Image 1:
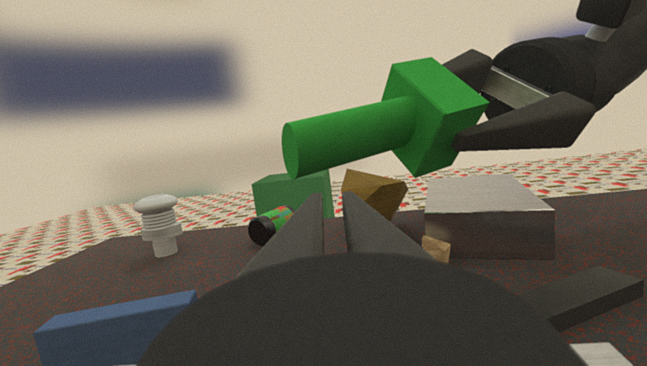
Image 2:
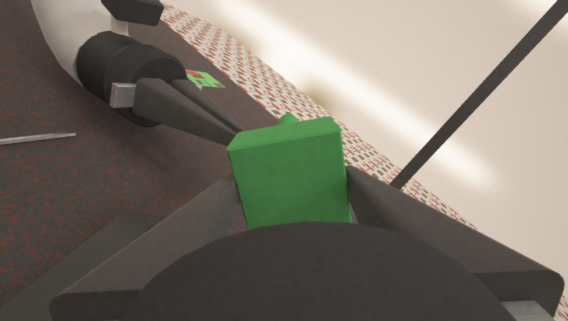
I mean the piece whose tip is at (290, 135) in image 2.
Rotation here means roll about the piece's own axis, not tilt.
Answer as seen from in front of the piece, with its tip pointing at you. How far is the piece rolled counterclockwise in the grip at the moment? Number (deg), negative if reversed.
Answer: -7
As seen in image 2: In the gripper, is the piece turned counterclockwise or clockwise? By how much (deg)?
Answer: 7° counterclockwise
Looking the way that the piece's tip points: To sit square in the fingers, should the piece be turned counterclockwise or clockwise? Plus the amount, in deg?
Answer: 7° clockwise
